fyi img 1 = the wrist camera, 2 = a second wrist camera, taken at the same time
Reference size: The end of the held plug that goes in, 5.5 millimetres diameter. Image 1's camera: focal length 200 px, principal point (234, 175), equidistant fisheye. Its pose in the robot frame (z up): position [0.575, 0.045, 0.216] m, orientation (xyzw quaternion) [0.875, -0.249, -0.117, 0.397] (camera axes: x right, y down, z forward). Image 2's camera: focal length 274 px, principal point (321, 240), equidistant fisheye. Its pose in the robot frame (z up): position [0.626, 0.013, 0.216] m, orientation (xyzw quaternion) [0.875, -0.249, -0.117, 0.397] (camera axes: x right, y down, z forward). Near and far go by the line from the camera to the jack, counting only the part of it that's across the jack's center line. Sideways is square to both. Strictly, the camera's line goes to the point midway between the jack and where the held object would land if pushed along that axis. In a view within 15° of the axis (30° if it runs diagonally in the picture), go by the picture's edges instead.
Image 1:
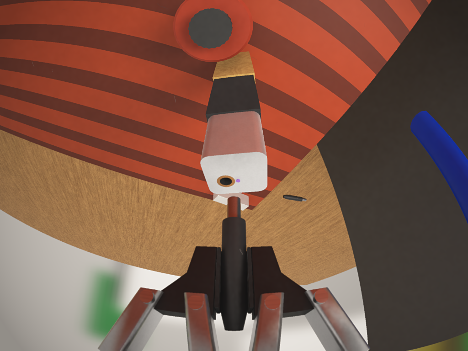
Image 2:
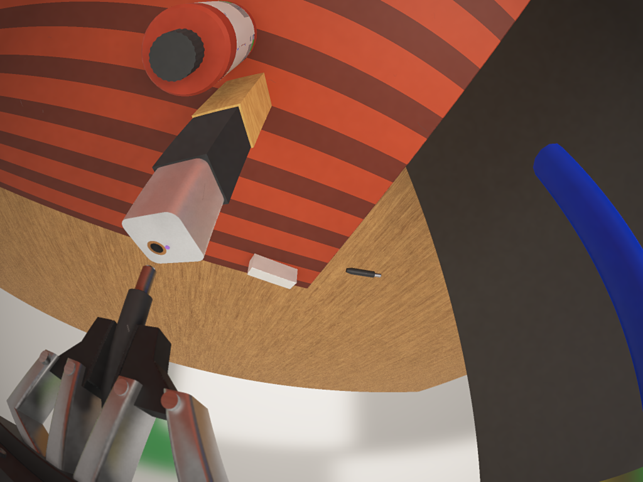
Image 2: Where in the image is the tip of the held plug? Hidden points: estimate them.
(150, 268)

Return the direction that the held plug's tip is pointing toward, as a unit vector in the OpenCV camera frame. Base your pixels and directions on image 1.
[0.00, -0.78, 0.63]

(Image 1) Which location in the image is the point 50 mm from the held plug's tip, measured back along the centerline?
(234, 326)

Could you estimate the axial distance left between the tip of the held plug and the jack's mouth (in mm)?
11.6 mm

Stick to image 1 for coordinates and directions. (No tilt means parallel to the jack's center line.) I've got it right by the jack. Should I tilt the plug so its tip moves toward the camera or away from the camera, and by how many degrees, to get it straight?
Tip away from the camera, 2°

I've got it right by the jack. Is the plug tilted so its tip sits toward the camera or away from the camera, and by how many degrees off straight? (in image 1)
Tip toward the camera, 2°

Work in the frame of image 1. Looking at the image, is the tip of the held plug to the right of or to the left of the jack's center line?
right

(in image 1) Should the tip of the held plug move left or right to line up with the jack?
left

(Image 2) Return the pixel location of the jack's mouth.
(156, 248)

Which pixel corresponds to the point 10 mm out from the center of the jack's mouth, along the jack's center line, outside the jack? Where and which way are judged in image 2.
(147, 269)

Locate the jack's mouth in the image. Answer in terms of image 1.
(225, 181)

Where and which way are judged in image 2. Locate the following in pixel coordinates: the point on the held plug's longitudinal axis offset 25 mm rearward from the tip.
(128, 334)

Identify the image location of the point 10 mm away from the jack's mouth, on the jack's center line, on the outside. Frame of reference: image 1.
(225, 199)

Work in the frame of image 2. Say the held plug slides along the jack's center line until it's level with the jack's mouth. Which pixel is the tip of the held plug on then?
(161, 242)

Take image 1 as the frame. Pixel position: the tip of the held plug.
(234, 198)

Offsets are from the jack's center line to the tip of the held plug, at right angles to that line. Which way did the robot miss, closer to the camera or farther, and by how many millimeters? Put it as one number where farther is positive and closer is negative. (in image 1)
-3.3 mm

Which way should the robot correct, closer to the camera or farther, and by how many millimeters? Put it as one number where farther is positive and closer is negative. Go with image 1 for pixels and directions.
+3.3 mm

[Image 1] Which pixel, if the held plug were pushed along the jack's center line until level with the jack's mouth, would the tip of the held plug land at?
(234, 176)
